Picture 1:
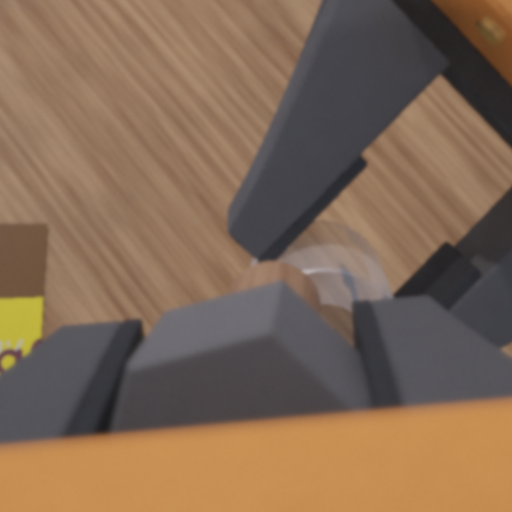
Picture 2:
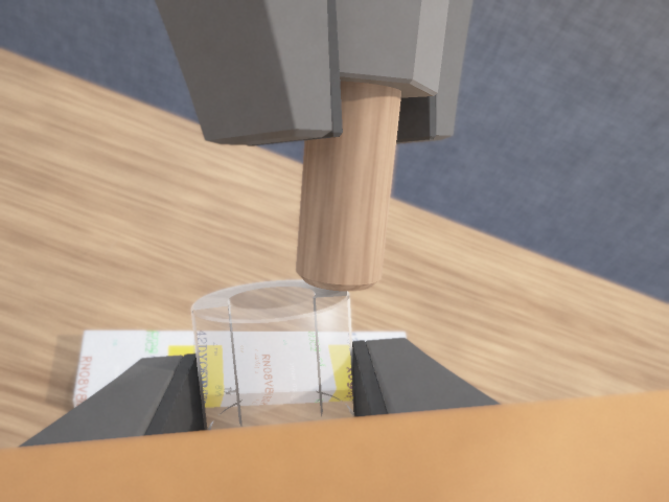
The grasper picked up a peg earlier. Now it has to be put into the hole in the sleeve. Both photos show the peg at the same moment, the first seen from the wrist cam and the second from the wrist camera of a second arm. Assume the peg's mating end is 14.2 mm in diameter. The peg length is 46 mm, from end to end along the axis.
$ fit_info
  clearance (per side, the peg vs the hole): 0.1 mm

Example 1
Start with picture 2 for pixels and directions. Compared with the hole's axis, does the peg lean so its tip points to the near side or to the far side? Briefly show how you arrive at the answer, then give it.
If it were straight, the peg would be seen about 77° from end-on
It's seen about 75° from end-on
Its tail end leans 77 - 75 = 2° to the near side, so its tip points to the far side
So: Far side
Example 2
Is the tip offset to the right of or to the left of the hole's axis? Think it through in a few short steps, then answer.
Tip at (337, 281), hole at (271, 296)
Gap along the axis ≈ 1.9 mm
Pushed straight in, it lands at (338, 292)
Its miss has a component of 67.0 px right
Scale that way ≈ 6.06 px/mm
Offset = 67.0 / 6.06 = 11.1 mm
So: Right
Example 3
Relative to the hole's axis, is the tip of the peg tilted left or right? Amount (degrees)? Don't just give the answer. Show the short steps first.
Tip at (337, 281)
30 mm back along its center line: (354, 91)
If it were straight, that would be at (326, 92)
The difference has a component of 26.8 px right
At about 6.49 px/mm, that's 26.8 / 6.49 = 4.1 mm
Its tail end leans asin(4.1 / 30) = 8° that way, so its tip points left
So: Left, 8°
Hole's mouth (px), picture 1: (323, 346)
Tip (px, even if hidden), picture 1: (273, 305)
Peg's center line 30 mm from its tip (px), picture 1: (253, 389)
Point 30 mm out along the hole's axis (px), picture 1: (338, 473)
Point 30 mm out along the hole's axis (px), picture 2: (256, 108)
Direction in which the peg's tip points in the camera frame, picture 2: [-0.08, 0.97, 0.21]
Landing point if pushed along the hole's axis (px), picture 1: (274, 299)
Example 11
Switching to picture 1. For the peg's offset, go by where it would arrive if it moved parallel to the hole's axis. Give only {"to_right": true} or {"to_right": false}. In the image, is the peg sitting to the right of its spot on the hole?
{"to_right": false}
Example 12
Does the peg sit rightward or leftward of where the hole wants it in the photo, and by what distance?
Leftward, 7.1 mm
